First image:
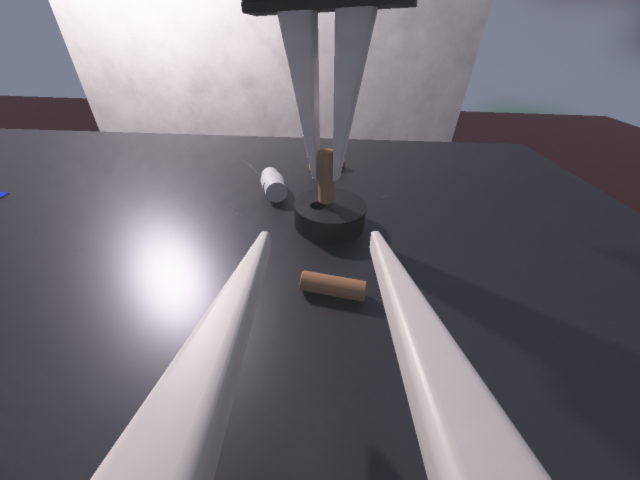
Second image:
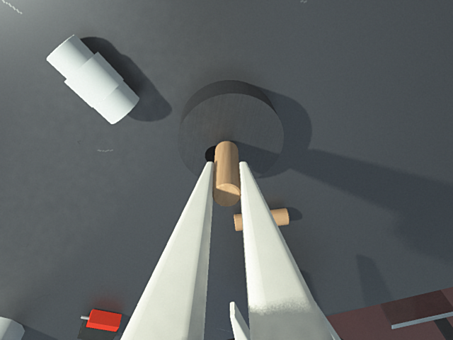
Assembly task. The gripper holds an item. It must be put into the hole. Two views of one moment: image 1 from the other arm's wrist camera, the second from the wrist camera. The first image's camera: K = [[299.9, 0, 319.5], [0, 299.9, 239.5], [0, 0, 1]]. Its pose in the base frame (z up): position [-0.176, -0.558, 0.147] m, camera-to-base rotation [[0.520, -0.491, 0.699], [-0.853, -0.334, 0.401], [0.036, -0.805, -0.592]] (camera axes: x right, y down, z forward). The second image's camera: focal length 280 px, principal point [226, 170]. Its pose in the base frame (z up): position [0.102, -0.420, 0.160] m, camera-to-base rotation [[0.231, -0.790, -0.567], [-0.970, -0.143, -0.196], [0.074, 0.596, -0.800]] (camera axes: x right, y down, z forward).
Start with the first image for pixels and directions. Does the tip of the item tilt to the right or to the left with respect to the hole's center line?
right
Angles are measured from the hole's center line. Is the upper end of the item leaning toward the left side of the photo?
Yes
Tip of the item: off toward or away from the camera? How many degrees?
Toward, 4.9°
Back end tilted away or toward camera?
away
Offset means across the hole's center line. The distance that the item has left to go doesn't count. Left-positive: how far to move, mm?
7 mm
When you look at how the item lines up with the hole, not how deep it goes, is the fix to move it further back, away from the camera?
No
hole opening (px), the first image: [318, 205]
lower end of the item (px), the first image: [326, 201]
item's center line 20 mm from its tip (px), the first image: [326, 178]
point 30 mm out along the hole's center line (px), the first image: [319, 172]
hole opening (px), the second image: [216, 155]
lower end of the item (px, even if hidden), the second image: [226, 150]
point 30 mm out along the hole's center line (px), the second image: [219, 188]
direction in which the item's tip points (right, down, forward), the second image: [0.00, -0.54, 0.84]
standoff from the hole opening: 3 mm
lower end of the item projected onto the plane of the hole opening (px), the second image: [226, 148]
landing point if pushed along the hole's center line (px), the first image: [326, 204]
